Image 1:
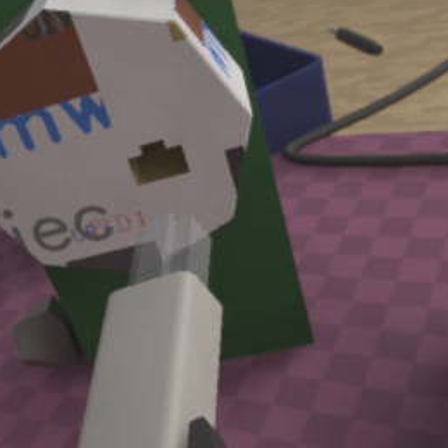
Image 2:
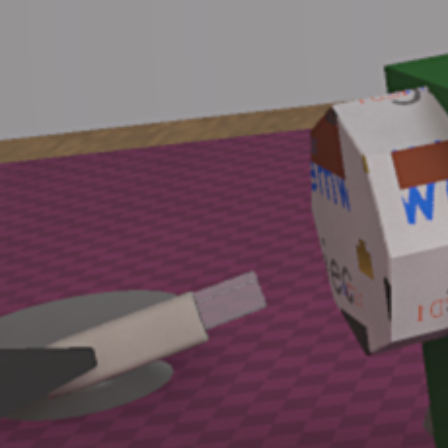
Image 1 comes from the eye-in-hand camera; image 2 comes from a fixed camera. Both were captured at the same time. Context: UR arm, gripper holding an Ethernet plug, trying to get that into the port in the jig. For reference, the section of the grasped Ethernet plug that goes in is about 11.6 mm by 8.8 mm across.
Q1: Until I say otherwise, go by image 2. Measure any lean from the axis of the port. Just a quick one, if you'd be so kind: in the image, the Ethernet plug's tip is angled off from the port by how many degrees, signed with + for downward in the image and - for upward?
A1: -8°
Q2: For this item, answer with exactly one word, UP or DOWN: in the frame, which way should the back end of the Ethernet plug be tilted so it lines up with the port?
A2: UP
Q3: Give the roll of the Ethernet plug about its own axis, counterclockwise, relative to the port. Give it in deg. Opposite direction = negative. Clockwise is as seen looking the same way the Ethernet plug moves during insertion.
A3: 14
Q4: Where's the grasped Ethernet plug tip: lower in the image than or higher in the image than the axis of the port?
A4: Lower
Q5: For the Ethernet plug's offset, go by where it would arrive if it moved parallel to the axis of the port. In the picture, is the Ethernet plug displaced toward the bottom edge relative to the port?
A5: Yes
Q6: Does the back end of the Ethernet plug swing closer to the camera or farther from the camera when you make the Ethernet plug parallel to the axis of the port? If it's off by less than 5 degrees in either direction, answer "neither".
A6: Closer
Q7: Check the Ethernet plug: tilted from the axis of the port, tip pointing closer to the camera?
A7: Yes
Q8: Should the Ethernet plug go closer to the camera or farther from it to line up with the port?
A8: Farther
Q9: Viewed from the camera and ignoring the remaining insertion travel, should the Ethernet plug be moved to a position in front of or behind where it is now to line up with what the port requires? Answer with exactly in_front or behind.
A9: behind
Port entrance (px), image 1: x=158, y=165
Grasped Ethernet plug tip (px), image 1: x=174, y=235
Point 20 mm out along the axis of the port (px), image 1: x=157, y=216
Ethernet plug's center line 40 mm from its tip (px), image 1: x=146, y=440
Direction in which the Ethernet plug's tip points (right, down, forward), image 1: [0.14, -0.73, 0.67]
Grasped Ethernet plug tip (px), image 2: x=261, y=292
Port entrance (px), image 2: x=364, y=262
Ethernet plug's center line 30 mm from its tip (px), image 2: x=137, y=339
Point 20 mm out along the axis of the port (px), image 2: x=284, y=280
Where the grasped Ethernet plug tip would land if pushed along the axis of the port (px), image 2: x=368, y=267
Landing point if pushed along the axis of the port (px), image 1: x=173, y=164
